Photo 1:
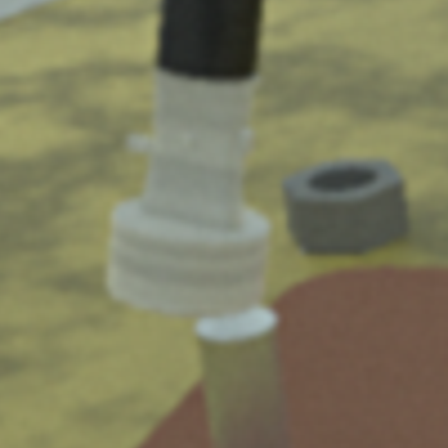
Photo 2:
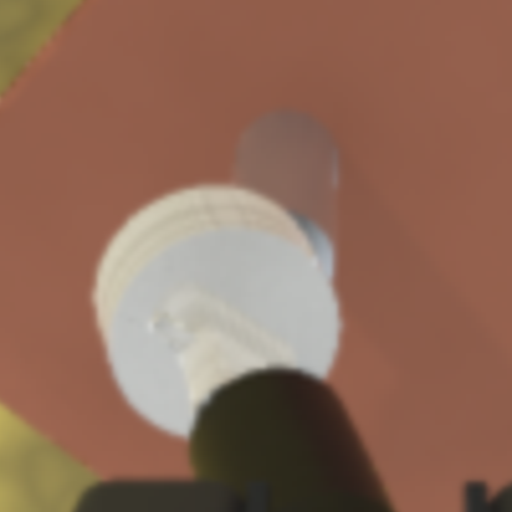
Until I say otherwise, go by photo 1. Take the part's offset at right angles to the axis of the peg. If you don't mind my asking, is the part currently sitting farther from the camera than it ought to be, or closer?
closer

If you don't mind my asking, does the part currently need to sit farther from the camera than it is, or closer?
farther

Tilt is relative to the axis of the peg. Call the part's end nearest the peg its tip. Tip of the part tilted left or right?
Left

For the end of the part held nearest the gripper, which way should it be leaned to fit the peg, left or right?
left

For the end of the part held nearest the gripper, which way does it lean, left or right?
right

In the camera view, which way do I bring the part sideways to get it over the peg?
To the right

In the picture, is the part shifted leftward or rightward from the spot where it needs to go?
It's shifted leftward.

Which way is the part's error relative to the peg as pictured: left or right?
Left

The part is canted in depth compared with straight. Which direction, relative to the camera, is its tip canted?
Toward the camera

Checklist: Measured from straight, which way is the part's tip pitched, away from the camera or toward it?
The tip is pitched 3° toward the camera.

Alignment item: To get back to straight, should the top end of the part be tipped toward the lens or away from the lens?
The top end should be tipped 3° toward the lens.
